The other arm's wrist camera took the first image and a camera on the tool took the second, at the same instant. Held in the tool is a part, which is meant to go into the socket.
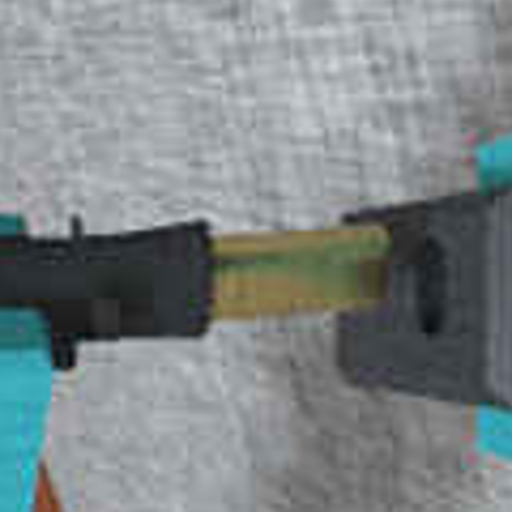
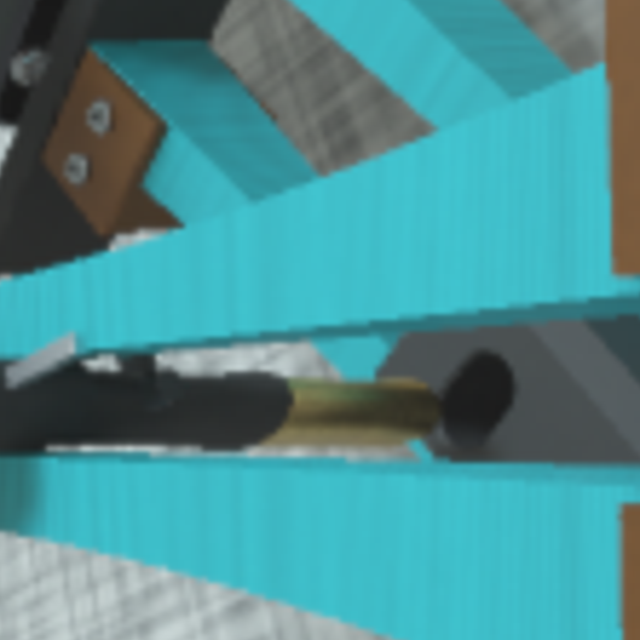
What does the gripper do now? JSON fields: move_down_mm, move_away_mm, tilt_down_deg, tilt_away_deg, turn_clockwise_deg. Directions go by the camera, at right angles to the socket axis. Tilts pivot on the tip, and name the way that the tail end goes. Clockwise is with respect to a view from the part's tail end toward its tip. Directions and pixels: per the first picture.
{"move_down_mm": 2.0, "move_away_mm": 0.3, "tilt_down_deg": -5, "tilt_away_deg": -1, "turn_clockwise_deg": -28}
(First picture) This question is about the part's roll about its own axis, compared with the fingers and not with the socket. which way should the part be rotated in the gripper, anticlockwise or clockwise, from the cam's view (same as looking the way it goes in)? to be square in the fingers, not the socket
clockwise
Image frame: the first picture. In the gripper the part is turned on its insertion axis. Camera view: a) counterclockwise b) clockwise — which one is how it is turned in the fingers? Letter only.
a
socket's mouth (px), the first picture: [427, 287]
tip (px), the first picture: [377, 266]
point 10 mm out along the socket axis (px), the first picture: [335, 286]
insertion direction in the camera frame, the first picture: [0.93, 0.00, 0.37]
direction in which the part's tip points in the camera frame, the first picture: [0.93, -0.08, 0.35]
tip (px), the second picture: [404, 415]
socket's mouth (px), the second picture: [472, 401]
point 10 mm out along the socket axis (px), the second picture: [377, 404]
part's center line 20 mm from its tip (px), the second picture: [219, 411]
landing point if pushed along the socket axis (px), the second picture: [458, 413]
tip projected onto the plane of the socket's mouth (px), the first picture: [429, 266]
